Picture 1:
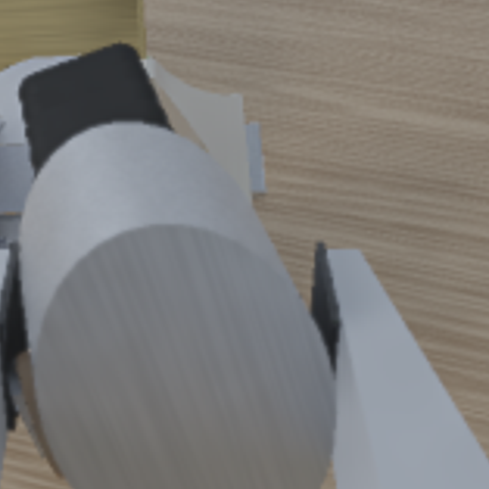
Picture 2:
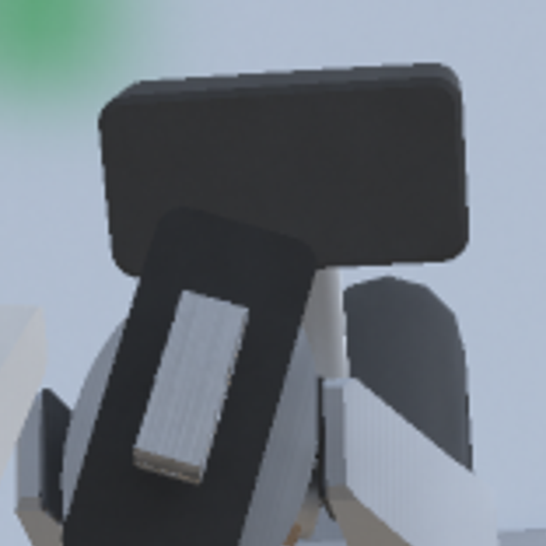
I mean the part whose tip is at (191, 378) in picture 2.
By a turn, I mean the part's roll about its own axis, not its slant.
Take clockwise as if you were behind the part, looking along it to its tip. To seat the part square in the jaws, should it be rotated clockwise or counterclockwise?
clockwise
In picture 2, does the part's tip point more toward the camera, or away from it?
toward
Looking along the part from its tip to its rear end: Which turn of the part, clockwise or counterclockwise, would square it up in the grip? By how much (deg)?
17 degrees counterclockwise
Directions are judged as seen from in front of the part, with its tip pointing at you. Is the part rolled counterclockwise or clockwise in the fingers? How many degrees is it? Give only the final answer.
17 degrees clockwise
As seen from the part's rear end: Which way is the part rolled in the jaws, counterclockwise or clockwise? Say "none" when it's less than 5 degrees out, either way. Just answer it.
counterclockwise
